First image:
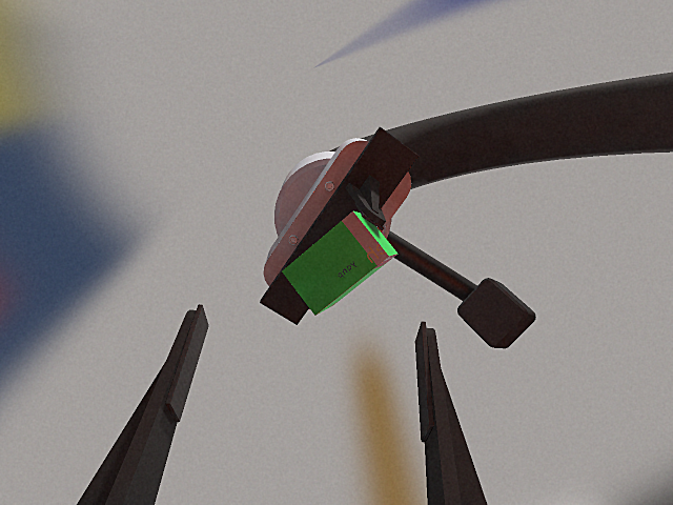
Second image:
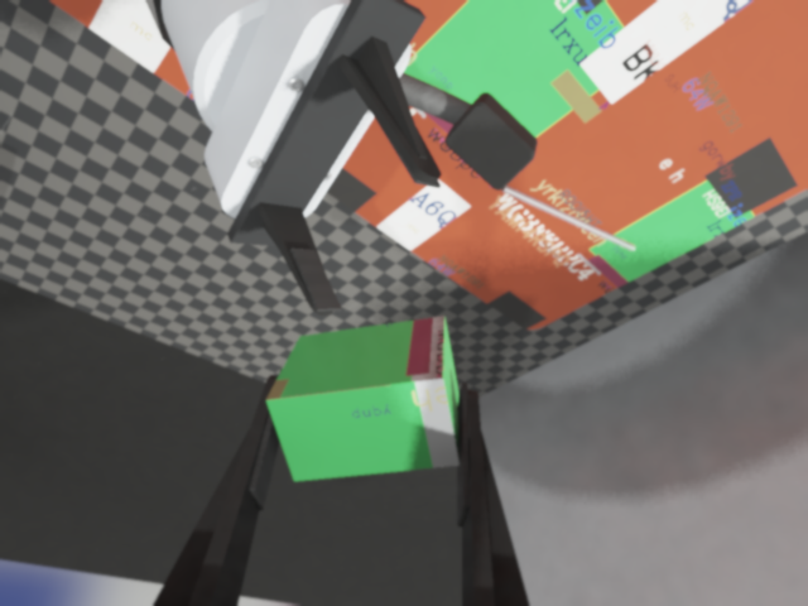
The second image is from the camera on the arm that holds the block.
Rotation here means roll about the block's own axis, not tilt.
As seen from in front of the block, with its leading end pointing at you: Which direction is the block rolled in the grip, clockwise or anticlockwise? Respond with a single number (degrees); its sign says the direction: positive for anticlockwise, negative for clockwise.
-14
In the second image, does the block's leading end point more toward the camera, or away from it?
Away
